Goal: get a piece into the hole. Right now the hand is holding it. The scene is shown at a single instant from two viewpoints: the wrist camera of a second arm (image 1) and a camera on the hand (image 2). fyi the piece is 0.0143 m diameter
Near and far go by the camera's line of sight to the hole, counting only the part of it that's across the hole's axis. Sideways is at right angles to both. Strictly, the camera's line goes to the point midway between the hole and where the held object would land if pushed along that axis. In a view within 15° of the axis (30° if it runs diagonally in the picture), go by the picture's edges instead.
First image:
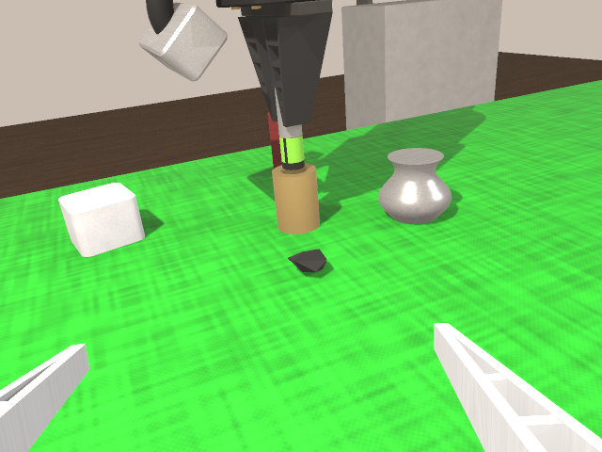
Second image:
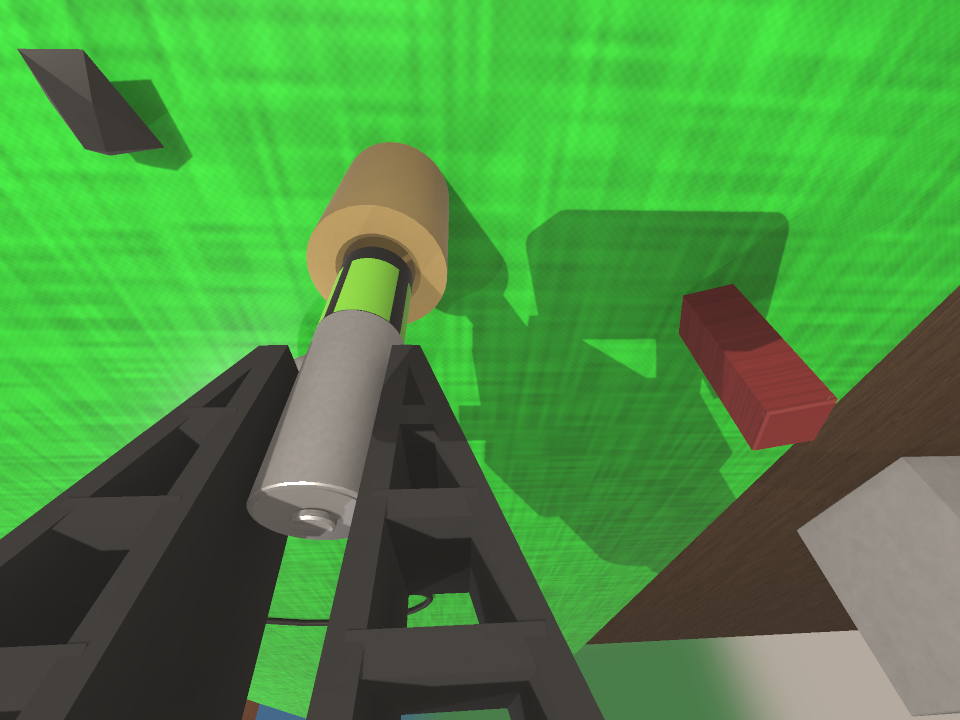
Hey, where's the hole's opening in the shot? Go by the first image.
[293, 169]
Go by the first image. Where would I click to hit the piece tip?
[293, 166]
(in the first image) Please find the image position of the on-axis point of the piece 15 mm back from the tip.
[291, 143]
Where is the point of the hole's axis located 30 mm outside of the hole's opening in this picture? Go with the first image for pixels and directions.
[289, 123]
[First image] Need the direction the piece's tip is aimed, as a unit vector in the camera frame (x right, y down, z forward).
[0.08, 0.90, 0.42]
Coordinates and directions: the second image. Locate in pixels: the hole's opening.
[378, 272]
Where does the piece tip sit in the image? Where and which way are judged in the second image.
[377, 278]
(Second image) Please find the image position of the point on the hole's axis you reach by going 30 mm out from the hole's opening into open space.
[351, 377]
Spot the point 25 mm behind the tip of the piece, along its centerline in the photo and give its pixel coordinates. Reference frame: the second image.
[355, 363]
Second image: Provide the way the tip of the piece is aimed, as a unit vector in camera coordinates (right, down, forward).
[-0.05, -0.70, 0.71]
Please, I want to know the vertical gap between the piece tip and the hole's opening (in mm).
2.0
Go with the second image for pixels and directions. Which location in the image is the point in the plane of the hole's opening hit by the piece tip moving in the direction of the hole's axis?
[378, 272]
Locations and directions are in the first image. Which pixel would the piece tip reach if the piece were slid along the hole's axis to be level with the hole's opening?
[293, 169]
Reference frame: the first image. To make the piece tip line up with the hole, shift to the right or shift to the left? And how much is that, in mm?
0.0 mm
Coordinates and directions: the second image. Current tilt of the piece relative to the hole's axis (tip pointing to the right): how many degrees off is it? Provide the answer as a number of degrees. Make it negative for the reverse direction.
0
